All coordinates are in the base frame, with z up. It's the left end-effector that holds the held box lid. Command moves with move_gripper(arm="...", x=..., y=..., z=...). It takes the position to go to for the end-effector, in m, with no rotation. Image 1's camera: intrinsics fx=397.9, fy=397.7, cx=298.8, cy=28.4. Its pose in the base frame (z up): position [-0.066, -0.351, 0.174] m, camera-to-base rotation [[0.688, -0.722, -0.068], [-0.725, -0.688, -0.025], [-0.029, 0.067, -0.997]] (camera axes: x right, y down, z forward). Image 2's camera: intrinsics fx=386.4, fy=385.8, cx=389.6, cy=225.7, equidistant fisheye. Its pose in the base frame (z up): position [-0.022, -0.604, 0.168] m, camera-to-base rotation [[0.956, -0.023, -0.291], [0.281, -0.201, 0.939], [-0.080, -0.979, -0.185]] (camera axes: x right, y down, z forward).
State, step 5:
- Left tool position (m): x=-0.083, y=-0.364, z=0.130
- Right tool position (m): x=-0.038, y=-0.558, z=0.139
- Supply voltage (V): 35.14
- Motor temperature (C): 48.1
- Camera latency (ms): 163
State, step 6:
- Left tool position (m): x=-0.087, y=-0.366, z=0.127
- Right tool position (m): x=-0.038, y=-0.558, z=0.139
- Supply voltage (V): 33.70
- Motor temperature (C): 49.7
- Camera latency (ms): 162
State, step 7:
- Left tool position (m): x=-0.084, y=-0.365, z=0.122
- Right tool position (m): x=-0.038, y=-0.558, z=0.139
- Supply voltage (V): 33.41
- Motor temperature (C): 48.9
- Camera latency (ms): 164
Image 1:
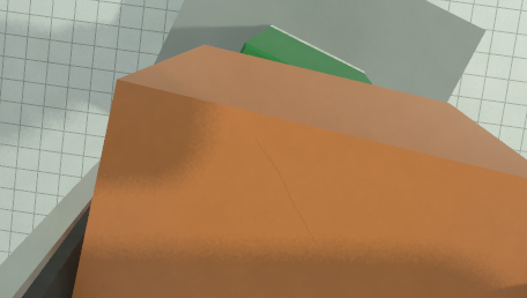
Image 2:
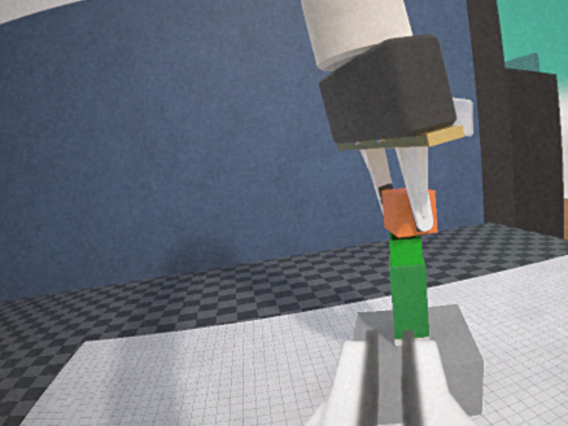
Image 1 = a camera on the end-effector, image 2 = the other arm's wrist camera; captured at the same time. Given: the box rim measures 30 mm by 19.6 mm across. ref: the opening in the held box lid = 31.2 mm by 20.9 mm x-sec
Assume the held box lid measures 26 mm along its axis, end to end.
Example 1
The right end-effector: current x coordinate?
-0.038 m

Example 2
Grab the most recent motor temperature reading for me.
48.9 C

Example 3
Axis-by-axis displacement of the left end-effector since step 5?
x=-0.001, y=-0.001, z=-0.008
